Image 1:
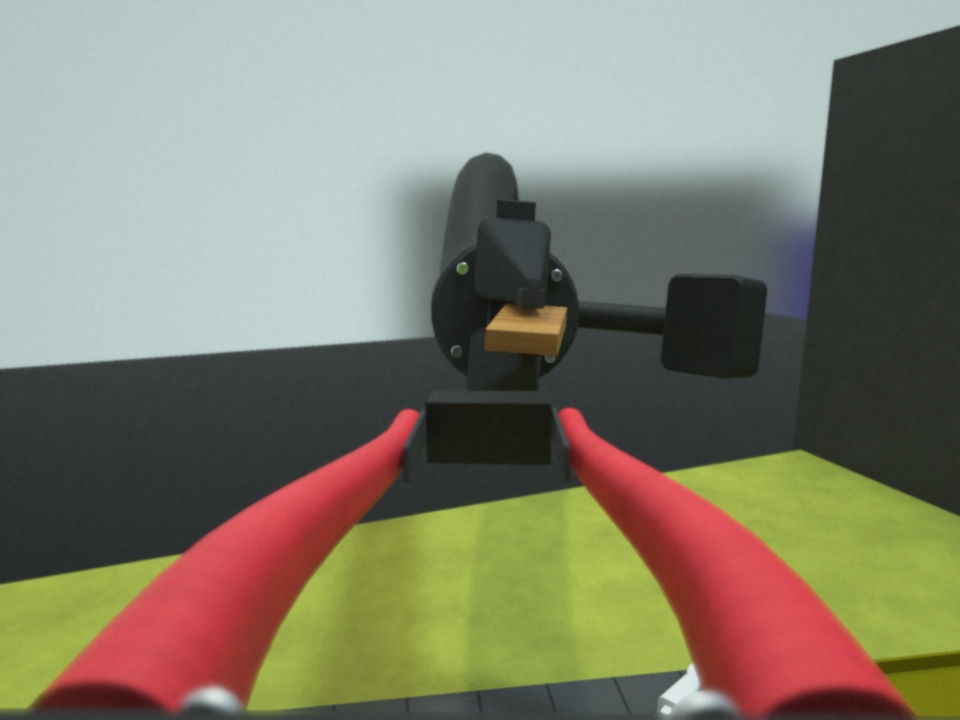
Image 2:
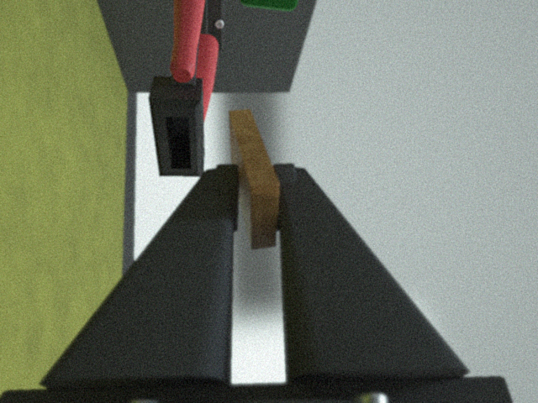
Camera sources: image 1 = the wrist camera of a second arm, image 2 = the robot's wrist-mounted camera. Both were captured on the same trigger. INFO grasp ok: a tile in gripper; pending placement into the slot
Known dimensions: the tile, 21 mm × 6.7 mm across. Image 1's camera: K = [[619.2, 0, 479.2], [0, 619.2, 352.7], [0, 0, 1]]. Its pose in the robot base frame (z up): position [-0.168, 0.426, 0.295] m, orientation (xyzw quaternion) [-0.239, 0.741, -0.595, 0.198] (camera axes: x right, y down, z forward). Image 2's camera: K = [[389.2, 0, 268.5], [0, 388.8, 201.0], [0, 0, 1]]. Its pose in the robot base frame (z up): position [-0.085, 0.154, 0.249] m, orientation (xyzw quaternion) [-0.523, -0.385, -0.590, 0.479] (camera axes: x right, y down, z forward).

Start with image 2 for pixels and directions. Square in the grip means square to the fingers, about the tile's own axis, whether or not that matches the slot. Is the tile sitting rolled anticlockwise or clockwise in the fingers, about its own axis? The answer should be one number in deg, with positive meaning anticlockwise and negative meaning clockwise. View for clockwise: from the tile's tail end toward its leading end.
-1
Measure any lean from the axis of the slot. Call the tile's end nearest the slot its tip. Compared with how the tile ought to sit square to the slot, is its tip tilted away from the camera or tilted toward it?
Away from the camera
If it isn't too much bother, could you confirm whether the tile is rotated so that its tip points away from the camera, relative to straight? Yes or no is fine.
Yes
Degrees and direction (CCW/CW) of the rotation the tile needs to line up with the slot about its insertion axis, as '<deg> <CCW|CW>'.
3 CW
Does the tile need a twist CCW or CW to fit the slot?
It needs a 3° twist CW.
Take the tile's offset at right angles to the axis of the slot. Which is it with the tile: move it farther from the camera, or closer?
Move it farther from the camera, 8.9 mm.
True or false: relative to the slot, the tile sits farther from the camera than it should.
False
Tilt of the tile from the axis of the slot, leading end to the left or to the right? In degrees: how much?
6 degrees left
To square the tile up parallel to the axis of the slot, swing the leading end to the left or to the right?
Right
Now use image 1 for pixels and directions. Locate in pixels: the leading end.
(521, 342)
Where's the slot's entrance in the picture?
(492, 416)
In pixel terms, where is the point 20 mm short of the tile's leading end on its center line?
(529, 326)
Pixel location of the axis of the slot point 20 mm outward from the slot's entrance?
(497, 400)
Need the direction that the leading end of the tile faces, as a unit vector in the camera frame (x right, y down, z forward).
[-0.20, 0.27, -0.94]
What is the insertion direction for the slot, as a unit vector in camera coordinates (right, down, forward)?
[-0.10, 0.15, -0.98]
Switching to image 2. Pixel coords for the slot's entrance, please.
(179, 144)
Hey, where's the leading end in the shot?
(240, 140)
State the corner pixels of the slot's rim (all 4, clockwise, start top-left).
(165, 116), (188, 117), (191, 169), (170, 169)
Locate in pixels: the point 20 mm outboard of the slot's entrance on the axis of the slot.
(173, 184)
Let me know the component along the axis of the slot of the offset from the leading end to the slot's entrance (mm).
7.6
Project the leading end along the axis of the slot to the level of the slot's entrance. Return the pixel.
(239, 126)
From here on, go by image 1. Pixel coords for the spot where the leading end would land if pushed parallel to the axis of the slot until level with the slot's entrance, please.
(520, 346)
